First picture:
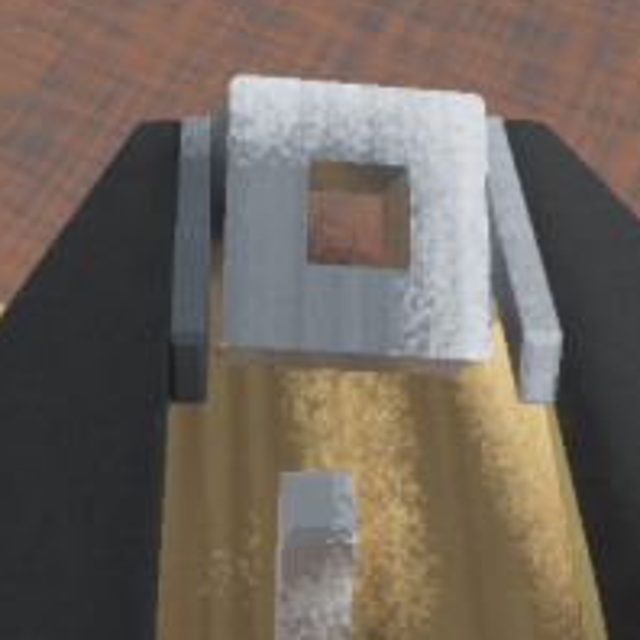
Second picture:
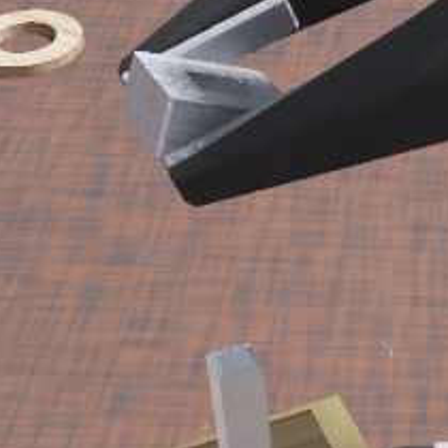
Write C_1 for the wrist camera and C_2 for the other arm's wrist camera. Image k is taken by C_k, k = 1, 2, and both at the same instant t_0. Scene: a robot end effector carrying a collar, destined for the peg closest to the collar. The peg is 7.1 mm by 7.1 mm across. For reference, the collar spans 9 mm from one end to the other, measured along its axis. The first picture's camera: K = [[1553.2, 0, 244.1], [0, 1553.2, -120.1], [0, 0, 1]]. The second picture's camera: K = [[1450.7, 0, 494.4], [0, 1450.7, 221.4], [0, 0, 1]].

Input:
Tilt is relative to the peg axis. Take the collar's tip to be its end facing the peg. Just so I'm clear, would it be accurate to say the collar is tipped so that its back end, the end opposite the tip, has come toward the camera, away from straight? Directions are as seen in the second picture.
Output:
No
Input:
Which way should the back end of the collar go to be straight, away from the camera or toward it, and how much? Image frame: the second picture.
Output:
Toward the camera, 15 degrees.
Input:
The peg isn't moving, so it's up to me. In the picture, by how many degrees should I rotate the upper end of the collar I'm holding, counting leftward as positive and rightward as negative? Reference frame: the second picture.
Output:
20°
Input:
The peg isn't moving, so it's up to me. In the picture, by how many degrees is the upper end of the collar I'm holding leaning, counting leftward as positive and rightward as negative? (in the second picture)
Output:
-20°
